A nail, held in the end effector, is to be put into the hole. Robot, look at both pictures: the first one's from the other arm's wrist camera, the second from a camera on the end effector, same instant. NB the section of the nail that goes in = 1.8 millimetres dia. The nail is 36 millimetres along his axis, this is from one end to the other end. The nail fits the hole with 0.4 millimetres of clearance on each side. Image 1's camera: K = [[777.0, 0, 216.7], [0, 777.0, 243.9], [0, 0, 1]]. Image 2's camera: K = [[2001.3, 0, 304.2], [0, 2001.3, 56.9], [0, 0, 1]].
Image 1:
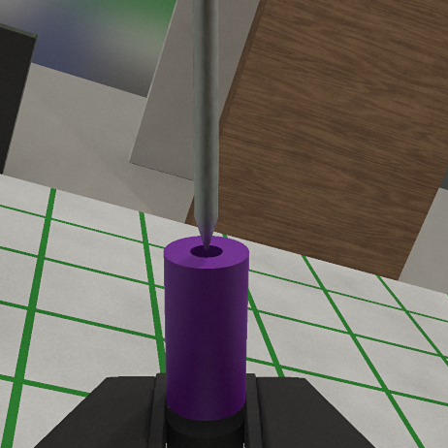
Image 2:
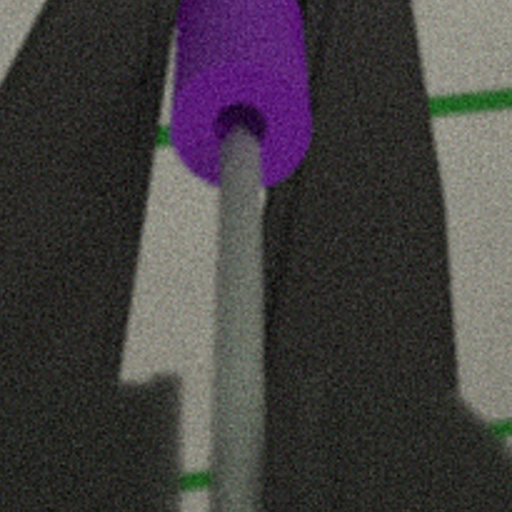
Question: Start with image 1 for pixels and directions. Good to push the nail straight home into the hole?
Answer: Yes. It's lined up and straight, so guide it straight in.
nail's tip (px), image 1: [206, 249]
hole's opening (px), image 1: [206, 251]
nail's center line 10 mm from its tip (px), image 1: [205, 122]
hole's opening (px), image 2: [240, 127]
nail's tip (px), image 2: [240, 129]
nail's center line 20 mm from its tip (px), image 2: [238, 343]
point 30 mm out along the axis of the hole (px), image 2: [244, 492]
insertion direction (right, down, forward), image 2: [-0.03, -0.37, 0.93]
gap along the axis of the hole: 0 mm
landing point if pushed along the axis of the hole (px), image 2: [240, 127]
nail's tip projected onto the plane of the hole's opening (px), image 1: [206, 251]
